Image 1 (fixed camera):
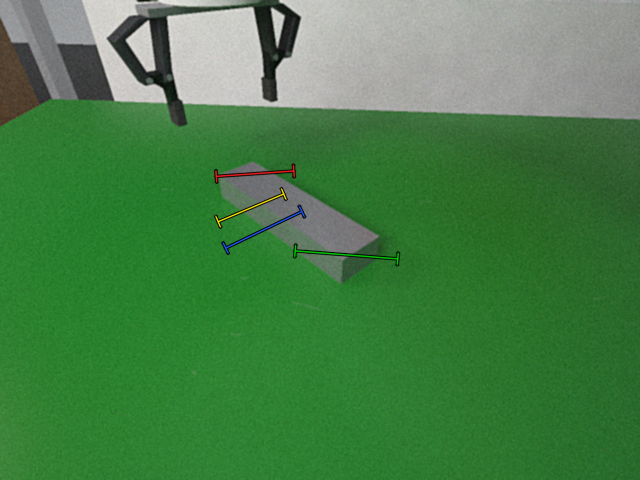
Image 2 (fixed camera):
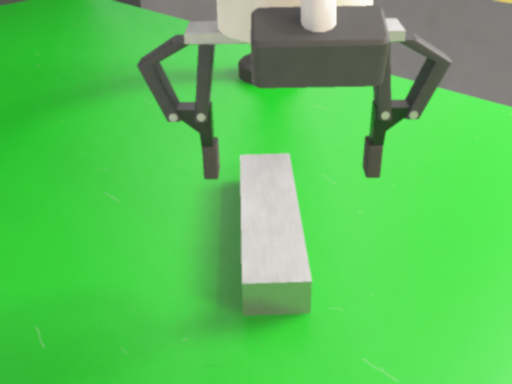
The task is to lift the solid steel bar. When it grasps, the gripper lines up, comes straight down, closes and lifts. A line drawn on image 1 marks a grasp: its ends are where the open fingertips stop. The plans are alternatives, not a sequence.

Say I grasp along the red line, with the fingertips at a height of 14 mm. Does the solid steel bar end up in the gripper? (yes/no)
no

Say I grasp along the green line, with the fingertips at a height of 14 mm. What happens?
It slips out as the fingers close.

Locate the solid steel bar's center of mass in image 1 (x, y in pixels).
[290, 213]
